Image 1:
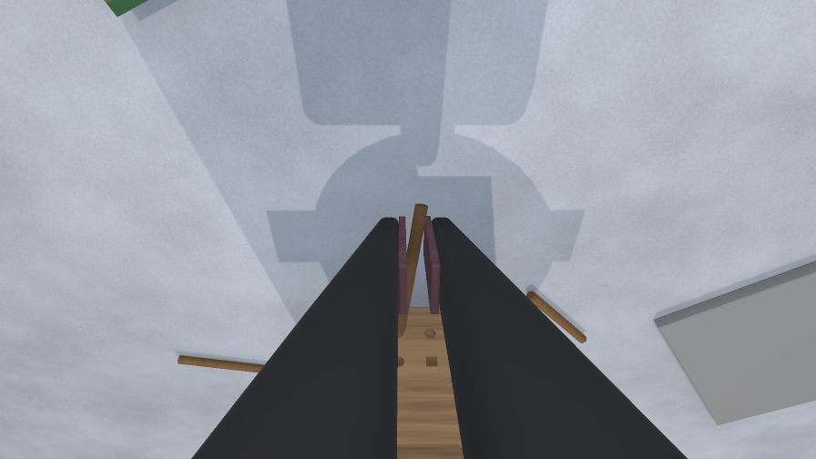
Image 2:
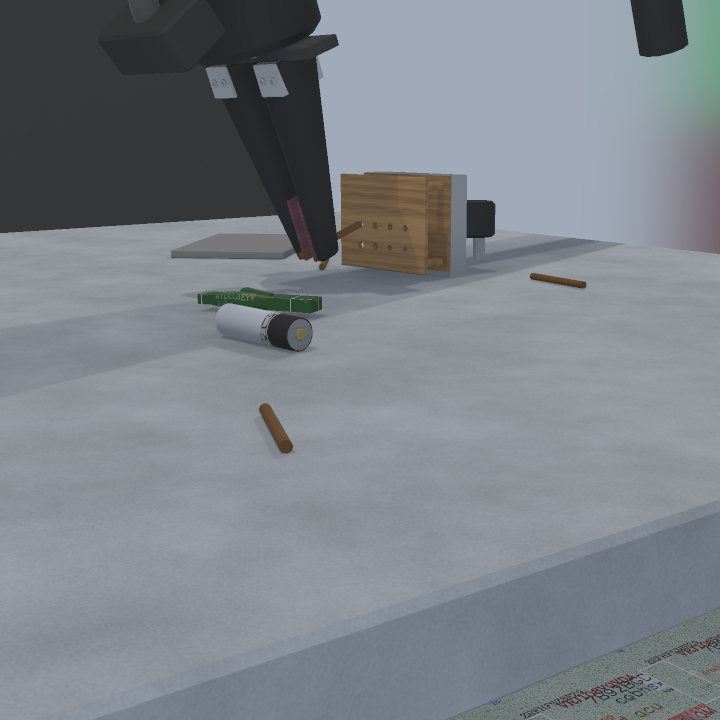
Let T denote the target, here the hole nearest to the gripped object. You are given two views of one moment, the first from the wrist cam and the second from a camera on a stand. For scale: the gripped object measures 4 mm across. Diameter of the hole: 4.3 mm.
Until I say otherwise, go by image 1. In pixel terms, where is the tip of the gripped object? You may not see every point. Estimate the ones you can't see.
(399, 329)
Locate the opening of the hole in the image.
(398, 361)
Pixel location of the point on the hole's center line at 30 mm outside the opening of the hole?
(398, 311)
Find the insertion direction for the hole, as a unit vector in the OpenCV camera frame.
[0.00, 0.77, 0.64]
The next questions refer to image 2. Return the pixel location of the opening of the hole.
(389, 227)
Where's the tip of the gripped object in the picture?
(359, 224)
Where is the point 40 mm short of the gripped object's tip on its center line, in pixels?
(304, 253)
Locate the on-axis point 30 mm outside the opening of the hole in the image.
(353, 230)
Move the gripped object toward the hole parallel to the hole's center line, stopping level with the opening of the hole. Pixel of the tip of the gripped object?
(389, 221)
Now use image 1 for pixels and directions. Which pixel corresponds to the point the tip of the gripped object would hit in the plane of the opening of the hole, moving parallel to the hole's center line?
(399, 369)
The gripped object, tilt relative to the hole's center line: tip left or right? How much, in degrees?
Left, 9°
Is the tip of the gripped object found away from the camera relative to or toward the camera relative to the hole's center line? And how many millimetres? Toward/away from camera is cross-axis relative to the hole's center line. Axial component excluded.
Toward, 3.4 mm
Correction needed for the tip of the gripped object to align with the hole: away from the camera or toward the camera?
Away
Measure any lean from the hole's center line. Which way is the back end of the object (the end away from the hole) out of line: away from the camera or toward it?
Away from the camera
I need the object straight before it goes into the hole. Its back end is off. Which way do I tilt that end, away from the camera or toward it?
Toward the camera.
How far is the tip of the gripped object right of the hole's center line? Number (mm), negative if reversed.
+0.2
